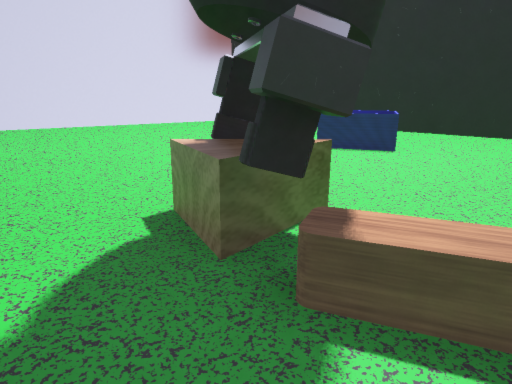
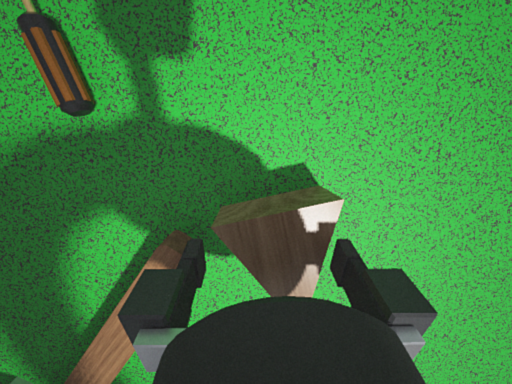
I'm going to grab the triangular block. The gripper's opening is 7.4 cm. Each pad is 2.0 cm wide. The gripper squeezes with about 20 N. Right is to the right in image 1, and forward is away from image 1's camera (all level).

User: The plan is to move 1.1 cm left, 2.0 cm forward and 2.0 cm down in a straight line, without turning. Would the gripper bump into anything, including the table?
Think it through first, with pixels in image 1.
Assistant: Path of the gripper's tip: (246, 153) to (226, 185)
Height above the table: 3.6 cm to 1.6 cm
After 1.2 cm, a finger hits the triangular block at (229, 176).
Answer: Yes
